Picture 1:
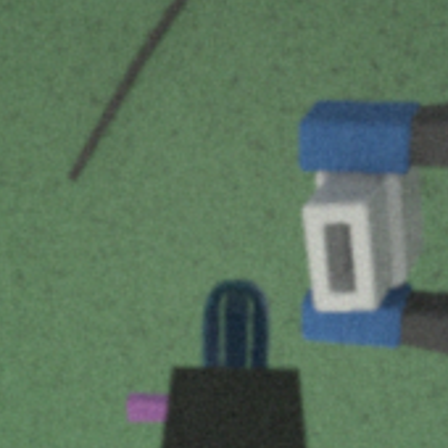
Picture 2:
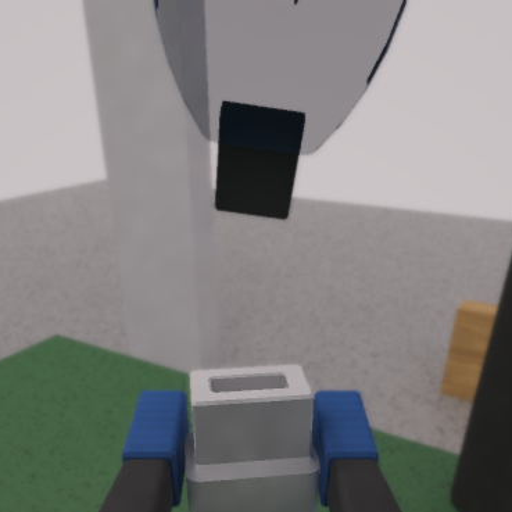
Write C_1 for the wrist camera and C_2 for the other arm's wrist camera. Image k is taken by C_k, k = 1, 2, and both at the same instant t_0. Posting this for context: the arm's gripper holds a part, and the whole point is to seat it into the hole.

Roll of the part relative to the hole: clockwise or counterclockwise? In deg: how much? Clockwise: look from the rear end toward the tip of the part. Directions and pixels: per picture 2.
Clockwise, 10°
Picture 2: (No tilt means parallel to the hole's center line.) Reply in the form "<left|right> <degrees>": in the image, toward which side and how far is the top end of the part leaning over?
right 6
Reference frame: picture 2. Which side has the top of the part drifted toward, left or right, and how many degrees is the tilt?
Right, 6°
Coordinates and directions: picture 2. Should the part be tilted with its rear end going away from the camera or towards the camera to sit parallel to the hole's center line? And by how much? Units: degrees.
Away, 21°
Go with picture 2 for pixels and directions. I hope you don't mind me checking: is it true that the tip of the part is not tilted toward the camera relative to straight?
Yes
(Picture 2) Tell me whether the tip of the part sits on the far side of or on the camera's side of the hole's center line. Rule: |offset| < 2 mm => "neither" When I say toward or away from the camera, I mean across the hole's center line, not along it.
Far side
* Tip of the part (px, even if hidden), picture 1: [236, 316]
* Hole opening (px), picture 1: [339, 259]
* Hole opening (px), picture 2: [249, 381]
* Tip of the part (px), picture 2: [252, 208]
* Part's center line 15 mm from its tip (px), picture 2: [267, 78]
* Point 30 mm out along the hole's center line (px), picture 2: [247, 128]
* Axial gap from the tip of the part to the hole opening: 20.4 mm
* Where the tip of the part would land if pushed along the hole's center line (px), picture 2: [252, 356]
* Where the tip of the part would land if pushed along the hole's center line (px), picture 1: [287, 251]
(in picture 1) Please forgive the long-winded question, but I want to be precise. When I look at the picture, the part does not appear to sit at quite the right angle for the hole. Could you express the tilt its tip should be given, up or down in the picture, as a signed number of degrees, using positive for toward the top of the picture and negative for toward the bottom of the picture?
+8°
